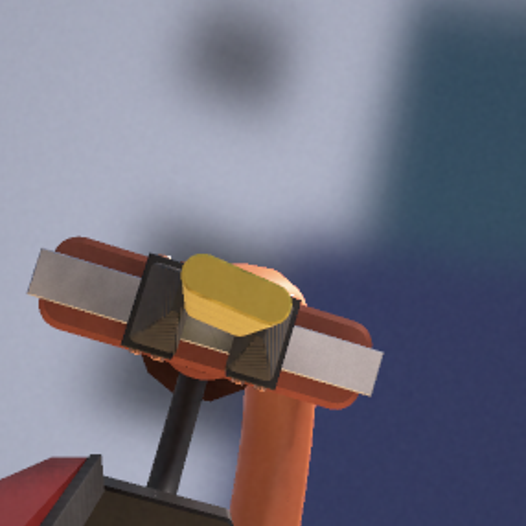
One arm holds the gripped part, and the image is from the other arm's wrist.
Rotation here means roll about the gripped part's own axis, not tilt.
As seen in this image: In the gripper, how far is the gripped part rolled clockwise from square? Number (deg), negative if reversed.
6
